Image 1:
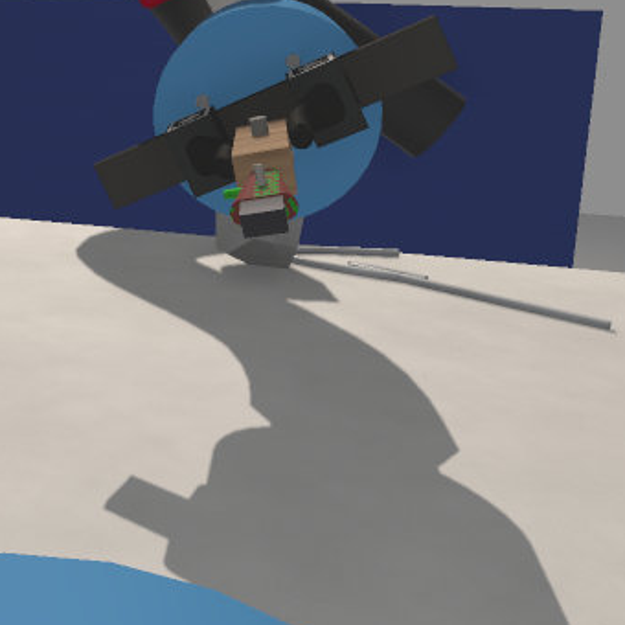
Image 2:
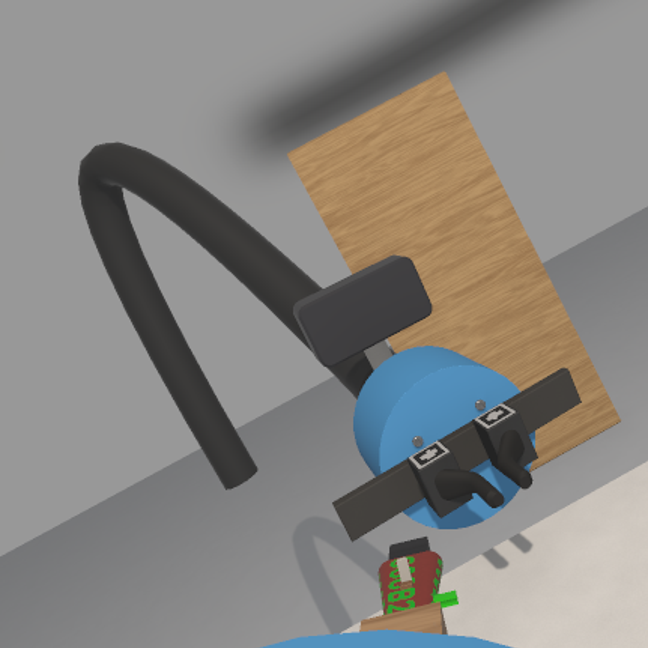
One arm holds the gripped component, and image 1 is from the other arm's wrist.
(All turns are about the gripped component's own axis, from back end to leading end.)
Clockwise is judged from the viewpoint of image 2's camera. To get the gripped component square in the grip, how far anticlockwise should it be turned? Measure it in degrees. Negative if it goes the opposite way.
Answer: -13
